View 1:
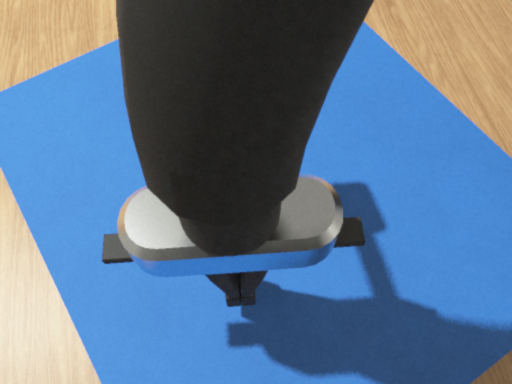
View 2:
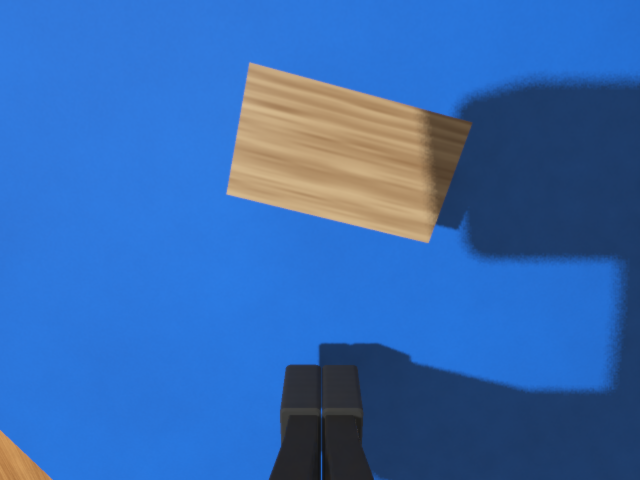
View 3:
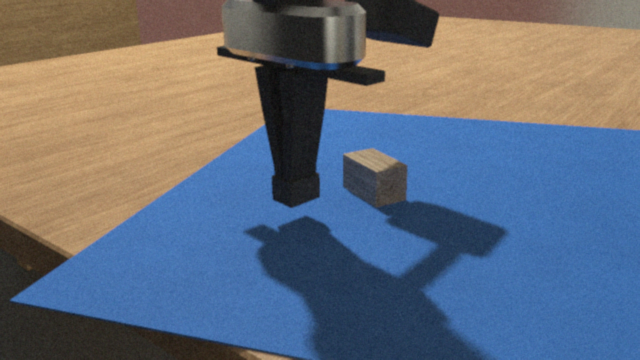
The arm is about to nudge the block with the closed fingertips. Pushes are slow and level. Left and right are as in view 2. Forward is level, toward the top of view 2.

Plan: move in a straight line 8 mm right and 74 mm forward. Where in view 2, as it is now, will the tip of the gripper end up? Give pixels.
(361, 117)

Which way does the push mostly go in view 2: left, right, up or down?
up

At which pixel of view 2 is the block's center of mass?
(342, 151)

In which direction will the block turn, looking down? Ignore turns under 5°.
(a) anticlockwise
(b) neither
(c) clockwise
a

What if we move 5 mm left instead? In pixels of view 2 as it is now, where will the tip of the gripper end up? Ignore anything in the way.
(304, 400)

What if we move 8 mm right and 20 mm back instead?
(348, 455)

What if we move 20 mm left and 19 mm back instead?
(252, 454)

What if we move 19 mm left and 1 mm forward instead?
(251, 398)
